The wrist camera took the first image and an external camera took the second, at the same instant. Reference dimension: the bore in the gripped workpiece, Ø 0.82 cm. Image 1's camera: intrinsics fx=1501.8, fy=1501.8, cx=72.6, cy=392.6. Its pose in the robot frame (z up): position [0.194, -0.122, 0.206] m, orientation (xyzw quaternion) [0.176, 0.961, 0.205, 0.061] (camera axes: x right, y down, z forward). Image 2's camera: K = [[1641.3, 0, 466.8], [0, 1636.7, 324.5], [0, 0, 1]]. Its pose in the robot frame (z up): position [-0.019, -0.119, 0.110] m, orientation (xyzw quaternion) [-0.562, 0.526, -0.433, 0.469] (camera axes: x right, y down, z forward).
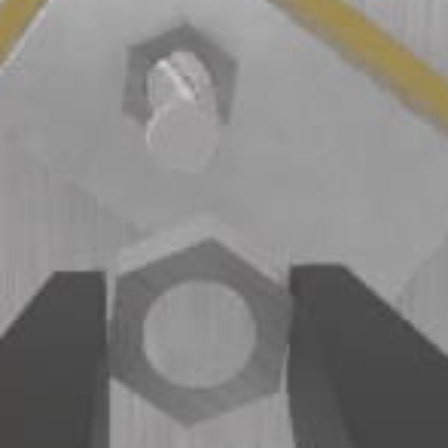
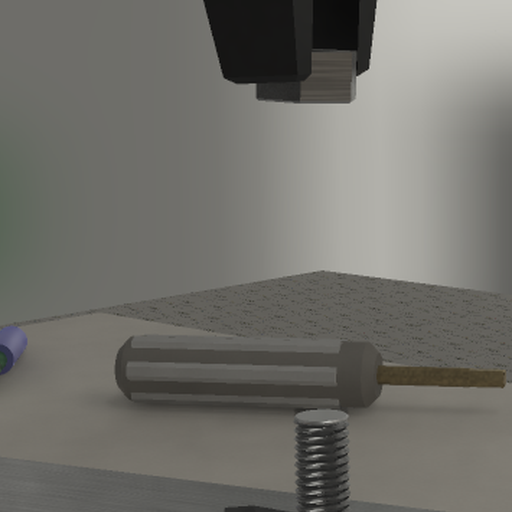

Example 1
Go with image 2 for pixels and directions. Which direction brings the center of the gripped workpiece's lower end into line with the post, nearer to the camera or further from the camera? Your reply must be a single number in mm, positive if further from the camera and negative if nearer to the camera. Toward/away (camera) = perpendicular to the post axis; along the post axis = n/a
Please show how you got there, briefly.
Image 2: leading end at (306, 100), post at (321, 415)
Image 1: leading end at (196, 304), post at (184, 138)
Let g be the gap along the axis, d the offset away from image 2's camera, and s the offset to the right in image 2
s ≈ -0.9 mm
In image 2 it looks 43.1 mm out along the axis: 0.97 g + 0.24 d = 43.1
In image 1 it looks -0.2 mm across the axis (right is positive): -0.91 d - 0.41 s = -0.2
Solving: g = 44.3 mm, d = 0.6 mm
Answer: -0.6

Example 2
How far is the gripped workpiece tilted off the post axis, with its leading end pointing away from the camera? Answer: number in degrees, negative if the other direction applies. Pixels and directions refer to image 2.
1

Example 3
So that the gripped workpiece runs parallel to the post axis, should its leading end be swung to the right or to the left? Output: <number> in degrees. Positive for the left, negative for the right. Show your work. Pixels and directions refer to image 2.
Leading end at (306, 100)
10 mm back along its center line: (307, 26)
If it were straight, that would be at (304, 26)
The difference has a component of 3.0 px to the right
At about 7.41 px/mm, that's 3.0 / 7.41 = 0.4 mm
Its back end leans asin(0.4 / 10) = 2° that way, so its leading end points to the left
Answer: -2
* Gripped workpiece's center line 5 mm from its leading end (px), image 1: (198, 326)
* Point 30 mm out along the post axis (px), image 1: (192, 231)
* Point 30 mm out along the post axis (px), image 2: (316, 204)
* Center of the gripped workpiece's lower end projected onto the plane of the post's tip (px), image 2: (314, 414)
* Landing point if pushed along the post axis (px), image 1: (183, 149)
